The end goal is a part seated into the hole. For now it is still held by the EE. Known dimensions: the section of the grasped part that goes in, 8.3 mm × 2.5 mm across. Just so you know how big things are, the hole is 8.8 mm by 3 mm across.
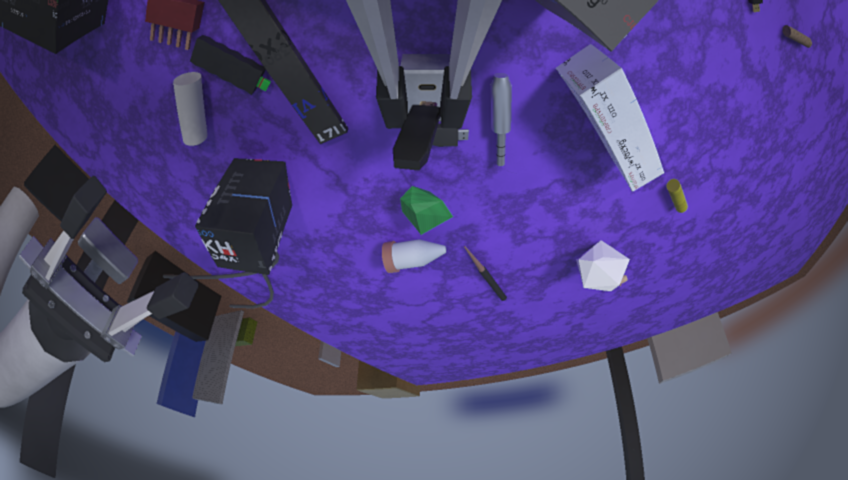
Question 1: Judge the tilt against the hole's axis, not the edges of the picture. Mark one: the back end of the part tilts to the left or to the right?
left

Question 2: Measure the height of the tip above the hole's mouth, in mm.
16.4

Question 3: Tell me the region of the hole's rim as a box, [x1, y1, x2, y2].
[418, 84, 435, 89]

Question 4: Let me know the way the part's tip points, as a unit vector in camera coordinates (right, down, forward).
[0.18, -0.78, 0.60]

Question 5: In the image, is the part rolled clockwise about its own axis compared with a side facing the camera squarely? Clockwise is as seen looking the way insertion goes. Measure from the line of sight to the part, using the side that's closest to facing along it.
No

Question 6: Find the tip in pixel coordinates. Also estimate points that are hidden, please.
(428, 103)

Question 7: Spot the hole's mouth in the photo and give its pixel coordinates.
(427, 87)

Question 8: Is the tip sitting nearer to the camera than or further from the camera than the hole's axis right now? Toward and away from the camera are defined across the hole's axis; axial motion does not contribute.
Further

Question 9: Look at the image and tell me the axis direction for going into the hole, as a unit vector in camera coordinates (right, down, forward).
[0.00, -0.78, 0.62]

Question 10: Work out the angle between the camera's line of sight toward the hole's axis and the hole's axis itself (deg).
24

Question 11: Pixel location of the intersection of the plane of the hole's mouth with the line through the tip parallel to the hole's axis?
(428, 89)

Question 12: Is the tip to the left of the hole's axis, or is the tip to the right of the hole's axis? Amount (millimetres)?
0.5 mm right

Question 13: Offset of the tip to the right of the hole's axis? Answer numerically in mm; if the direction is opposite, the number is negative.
0.5

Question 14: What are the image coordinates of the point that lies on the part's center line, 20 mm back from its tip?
(421, 124)
